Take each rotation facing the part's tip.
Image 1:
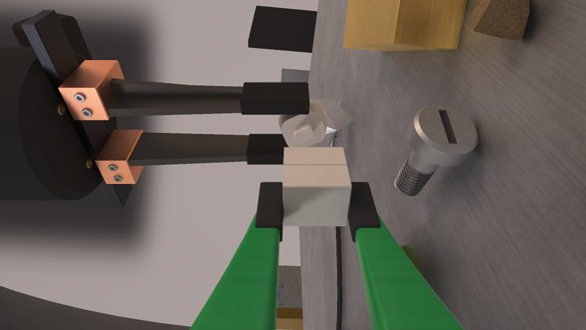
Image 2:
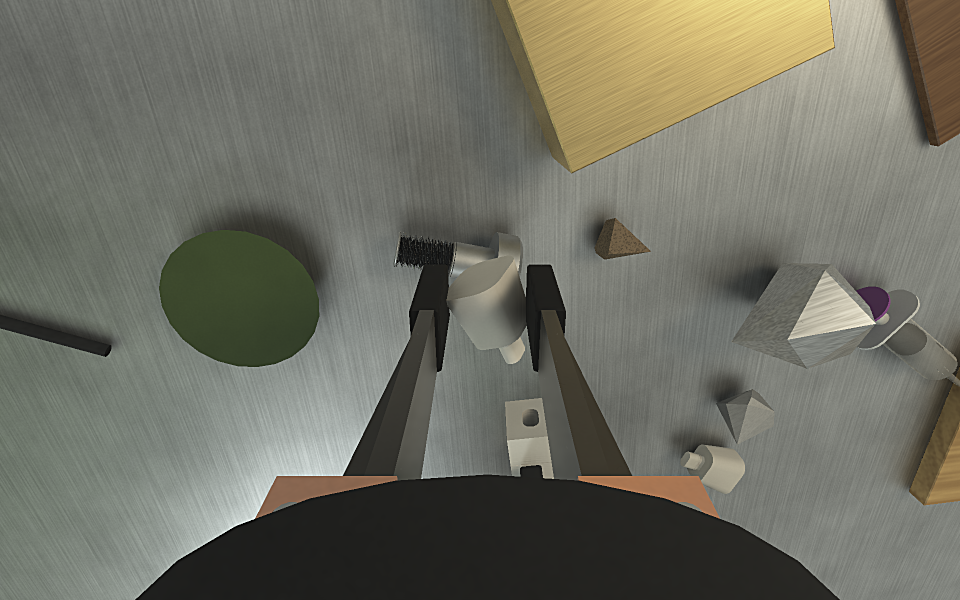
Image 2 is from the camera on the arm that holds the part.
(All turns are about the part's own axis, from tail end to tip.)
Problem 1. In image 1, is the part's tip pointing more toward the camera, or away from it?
toward

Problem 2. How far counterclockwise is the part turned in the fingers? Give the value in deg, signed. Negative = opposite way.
24

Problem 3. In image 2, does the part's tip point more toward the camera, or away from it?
away
